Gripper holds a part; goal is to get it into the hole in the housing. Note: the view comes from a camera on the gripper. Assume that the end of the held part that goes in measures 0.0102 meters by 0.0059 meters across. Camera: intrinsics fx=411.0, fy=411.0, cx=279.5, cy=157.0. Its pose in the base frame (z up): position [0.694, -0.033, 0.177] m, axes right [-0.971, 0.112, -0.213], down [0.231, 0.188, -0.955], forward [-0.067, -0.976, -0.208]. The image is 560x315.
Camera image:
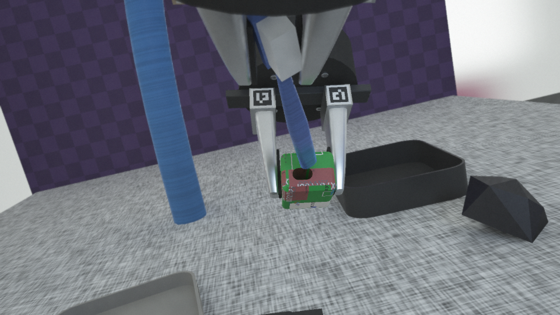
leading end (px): (309, 165)
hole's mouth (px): (302, 173)
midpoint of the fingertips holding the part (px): (275, 76)
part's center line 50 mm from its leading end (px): (297, 124)
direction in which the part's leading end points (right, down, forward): [0.18, 0.40, 0.90]
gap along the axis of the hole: 2.7 mm
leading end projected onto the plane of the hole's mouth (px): (308, 166)

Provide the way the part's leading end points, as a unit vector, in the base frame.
[-0.14, -0.78, -0.61]

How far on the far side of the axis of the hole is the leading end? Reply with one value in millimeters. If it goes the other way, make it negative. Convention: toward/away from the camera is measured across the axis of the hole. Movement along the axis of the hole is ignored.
5.1

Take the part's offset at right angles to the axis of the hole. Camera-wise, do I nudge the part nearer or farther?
nearer

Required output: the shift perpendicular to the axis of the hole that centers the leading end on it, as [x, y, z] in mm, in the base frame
[4.8, 2.1, -2.7]

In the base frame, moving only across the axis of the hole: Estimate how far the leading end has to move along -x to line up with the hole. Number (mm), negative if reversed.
-4.8

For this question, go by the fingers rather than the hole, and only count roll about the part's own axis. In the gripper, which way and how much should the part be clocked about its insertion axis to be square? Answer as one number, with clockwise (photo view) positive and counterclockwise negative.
29°

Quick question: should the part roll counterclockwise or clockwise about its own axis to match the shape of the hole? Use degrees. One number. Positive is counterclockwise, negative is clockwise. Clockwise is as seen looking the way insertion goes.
-27

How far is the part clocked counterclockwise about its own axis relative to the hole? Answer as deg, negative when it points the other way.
27

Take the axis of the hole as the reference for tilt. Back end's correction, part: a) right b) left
a

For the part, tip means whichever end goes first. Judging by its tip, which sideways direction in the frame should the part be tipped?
Left

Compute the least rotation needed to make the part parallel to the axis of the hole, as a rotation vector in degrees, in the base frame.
[-3, -6, 8]
